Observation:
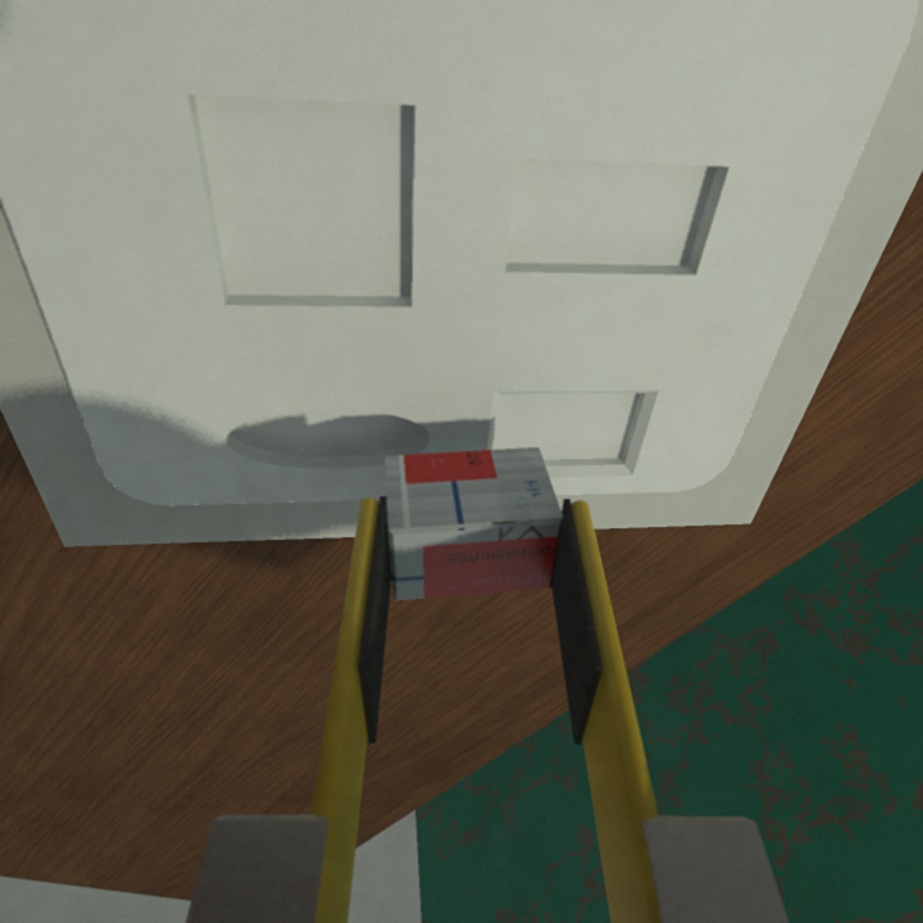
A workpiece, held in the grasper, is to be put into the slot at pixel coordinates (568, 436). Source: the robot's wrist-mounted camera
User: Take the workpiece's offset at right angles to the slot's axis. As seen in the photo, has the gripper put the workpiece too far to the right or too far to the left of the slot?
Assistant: It has put it too far to the left.

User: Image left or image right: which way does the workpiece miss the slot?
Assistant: Image left

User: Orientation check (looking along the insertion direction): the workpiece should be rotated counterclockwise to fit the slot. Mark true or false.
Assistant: False
